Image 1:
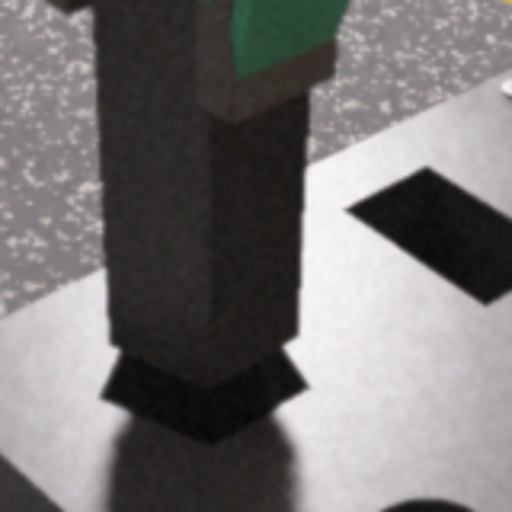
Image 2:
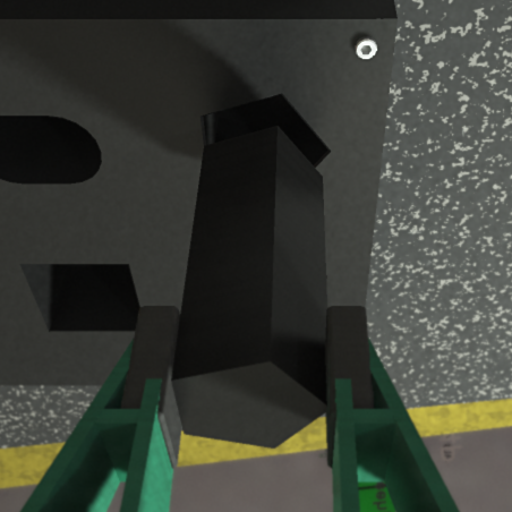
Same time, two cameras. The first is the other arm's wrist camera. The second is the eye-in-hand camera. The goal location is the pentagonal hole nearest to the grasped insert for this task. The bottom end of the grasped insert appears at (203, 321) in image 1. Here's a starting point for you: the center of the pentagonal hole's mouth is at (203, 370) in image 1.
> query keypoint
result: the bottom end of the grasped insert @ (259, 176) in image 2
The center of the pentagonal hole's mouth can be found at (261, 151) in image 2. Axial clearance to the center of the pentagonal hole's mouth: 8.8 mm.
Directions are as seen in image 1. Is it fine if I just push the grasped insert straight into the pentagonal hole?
Yes. It's lined up and straight, so push it straight in.
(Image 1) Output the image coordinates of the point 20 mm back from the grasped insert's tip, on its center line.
(202, 200)
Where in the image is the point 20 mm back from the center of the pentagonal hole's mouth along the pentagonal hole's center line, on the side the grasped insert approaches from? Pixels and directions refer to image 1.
(203, 254)
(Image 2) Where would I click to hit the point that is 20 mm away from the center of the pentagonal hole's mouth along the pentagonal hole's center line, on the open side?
(257, 213)
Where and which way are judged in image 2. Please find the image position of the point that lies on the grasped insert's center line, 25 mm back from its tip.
(254, 262)
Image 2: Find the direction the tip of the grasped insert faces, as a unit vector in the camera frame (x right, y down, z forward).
[0.00, -0.76, 0.65]
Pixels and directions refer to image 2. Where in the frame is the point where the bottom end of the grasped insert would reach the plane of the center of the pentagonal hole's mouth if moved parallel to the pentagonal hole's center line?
(260, 150)
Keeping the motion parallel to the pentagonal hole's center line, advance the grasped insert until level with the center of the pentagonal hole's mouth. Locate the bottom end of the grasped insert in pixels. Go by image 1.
(203, 371)
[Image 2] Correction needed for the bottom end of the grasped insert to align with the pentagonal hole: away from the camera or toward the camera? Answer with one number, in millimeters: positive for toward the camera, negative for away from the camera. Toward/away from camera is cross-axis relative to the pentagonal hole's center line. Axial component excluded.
-0.2
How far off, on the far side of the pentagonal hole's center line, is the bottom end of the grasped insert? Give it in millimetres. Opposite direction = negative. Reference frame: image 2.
-0.2
